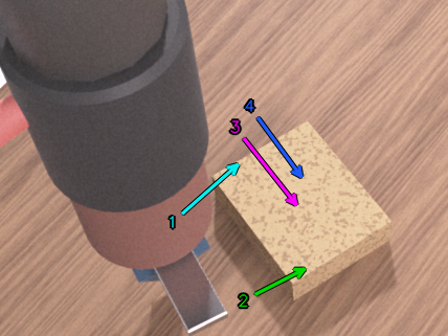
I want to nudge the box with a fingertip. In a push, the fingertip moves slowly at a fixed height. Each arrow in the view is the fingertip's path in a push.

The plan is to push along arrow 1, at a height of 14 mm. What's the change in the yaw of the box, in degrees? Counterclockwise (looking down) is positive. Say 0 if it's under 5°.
-21
